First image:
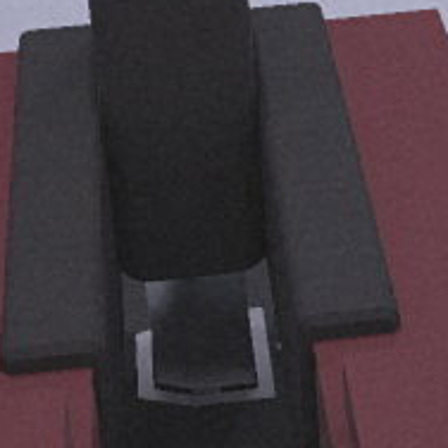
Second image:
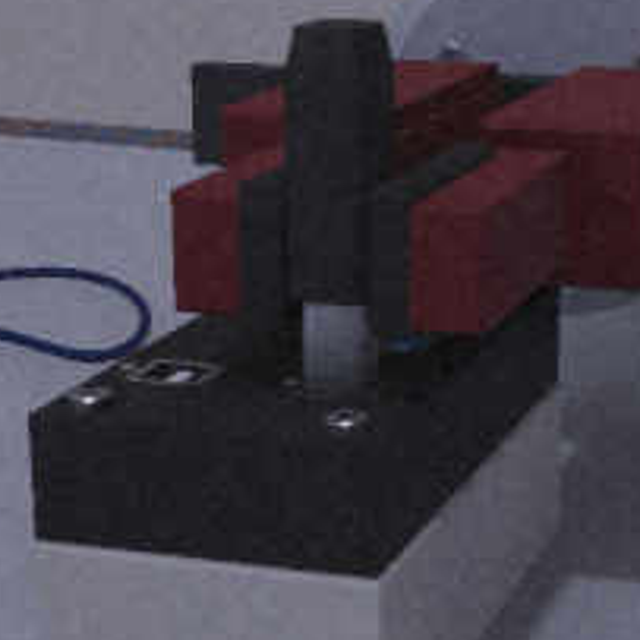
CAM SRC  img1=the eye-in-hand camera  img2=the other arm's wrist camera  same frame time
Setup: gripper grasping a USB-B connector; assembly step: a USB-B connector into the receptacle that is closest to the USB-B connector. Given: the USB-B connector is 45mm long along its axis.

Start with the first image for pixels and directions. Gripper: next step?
It's lined up and straight, so slide it straight in.
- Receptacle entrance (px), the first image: [203, 358]
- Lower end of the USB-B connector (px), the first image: [202, 356]
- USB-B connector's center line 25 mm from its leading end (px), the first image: [175, 73]
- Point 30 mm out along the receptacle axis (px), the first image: [168, 13]
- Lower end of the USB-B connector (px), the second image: [343, 386]
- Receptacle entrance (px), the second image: [343, 387]
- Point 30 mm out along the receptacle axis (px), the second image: [341, 149]
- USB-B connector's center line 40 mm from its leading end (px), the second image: [339, 64]
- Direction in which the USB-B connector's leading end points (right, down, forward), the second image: [0.00, 0.96, 0.29]
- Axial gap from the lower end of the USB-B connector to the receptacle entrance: 0.2 mm
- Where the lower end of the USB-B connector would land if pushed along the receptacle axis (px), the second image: [343, 387]
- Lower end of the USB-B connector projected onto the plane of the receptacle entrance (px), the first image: [203, 358]
